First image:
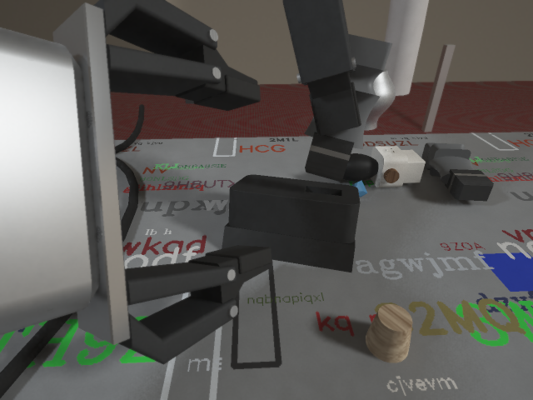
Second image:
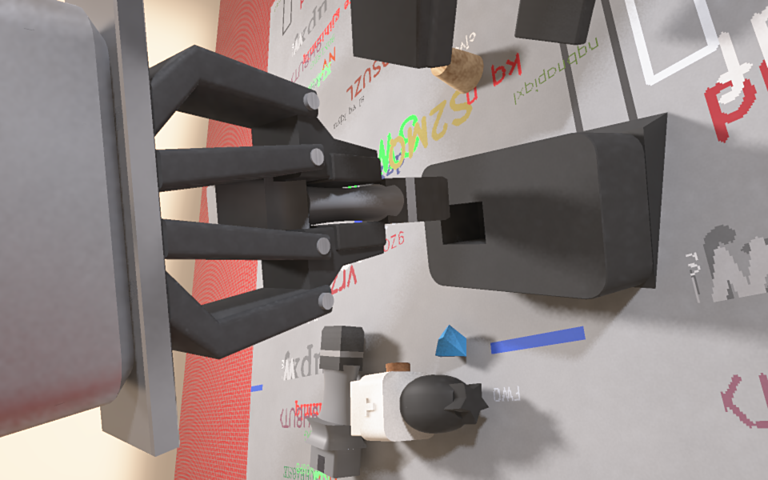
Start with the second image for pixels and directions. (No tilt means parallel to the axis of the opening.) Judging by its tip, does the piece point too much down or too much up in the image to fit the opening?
down
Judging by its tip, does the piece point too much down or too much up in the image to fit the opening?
down
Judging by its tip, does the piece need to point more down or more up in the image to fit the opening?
up
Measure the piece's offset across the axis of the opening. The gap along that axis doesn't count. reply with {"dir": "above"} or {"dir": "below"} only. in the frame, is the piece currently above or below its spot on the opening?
{"dir": "above"}
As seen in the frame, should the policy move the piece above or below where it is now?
Below
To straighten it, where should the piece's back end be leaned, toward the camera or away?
It should be leaned toward the camera.
